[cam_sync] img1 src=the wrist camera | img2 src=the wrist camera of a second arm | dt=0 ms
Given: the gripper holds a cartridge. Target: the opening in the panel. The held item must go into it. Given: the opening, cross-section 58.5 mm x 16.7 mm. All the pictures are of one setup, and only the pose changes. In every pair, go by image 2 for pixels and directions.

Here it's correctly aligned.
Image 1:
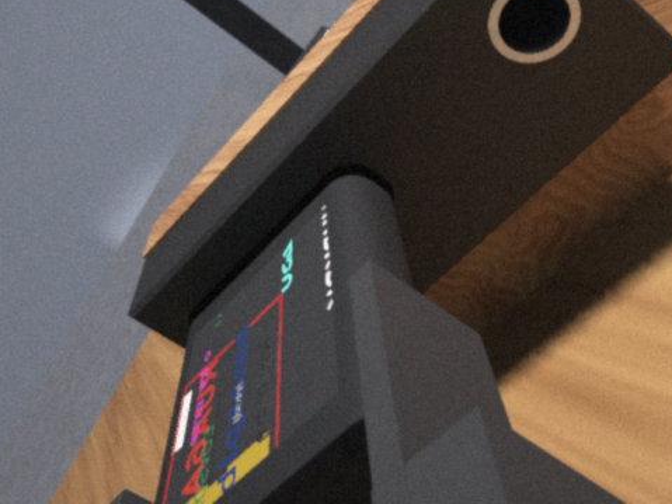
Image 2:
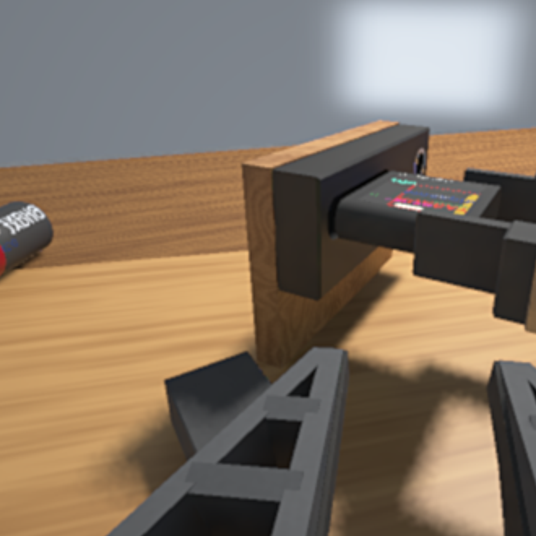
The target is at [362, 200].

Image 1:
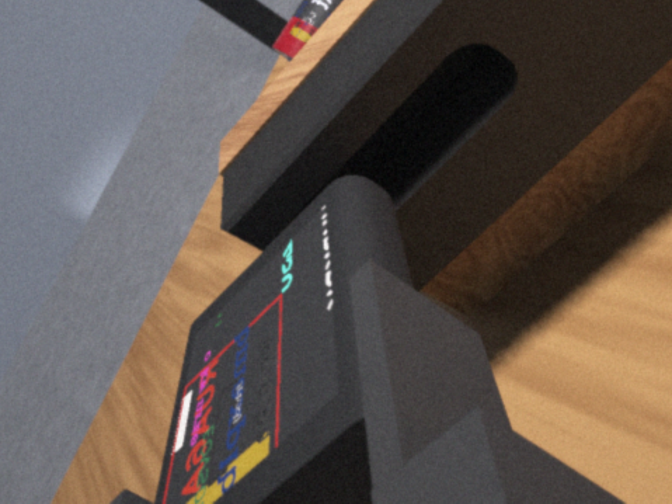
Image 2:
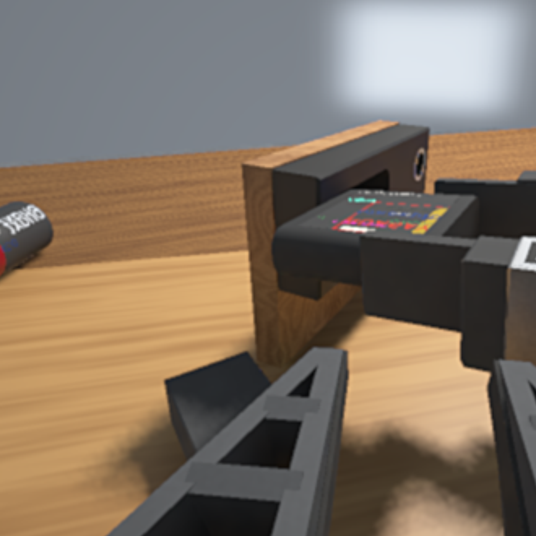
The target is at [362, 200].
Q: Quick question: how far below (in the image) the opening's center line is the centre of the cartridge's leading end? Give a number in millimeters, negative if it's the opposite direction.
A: 12.4
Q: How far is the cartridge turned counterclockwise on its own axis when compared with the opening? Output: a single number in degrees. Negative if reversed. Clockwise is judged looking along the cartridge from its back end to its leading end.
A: -0.9
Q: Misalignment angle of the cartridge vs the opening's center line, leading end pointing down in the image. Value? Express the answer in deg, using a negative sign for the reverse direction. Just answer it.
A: 5.4
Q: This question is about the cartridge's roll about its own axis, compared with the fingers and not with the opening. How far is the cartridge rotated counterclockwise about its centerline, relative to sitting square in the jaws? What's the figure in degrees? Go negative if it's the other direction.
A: 0.0
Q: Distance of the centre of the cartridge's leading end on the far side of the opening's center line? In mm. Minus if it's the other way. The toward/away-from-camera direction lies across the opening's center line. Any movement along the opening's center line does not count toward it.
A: -32.5
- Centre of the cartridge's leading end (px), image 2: [321, 227]
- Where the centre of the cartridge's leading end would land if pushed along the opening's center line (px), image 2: [319, 226]

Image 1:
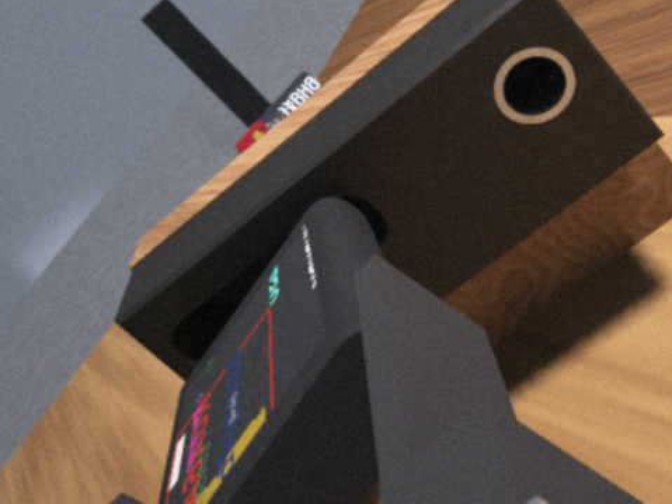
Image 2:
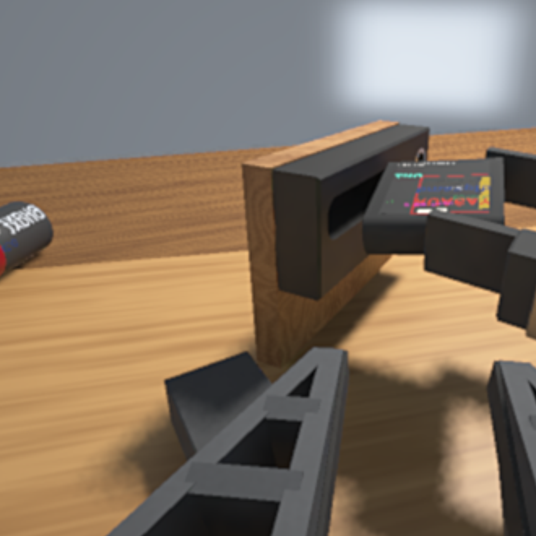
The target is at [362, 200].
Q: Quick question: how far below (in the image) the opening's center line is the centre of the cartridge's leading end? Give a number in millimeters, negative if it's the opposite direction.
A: 0.3
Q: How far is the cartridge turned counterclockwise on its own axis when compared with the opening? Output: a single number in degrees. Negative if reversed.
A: 12.1
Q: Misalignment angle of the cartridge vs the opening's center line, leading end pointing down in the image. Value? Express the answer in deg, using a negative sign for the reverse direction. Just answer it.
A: 10.5
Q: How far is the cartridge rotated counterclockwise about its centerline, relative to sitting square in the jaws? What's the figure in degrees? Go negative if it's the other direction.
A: 4.4
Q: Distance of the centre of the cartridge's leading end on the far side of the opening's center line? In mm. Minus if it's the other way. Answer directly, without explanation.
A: -0.6
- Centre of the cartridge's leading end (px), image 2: [379, 204]
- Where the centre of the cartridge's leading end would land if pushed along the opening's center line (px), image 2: [361, 201]
